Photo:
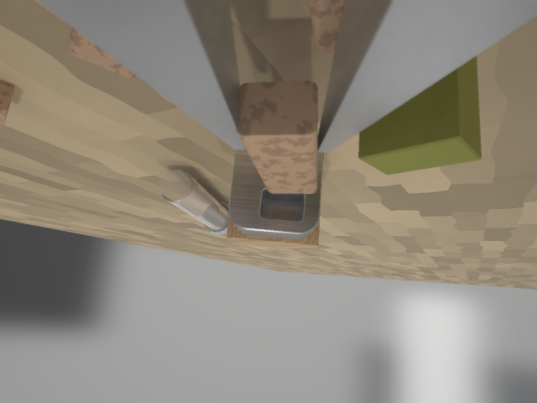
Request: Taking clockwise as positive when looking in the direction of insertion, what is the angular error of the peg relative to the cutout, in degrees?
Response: -3°
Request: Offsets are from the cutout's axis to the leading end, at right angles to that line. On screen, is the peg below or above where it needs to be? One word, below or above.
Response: above
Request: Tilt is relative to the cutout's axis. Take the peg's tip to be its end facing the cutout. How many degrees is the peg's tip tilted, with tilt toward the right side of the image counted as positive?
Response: 6°
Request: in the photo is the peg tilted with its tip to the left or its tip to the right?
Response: right
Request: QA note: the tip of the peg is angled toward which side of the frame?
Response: Right
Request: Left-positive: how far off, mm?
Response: -3.8 mm
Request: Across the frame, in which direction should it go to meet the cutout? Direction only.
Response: left
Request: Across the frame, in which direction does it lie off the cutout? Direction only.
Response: right
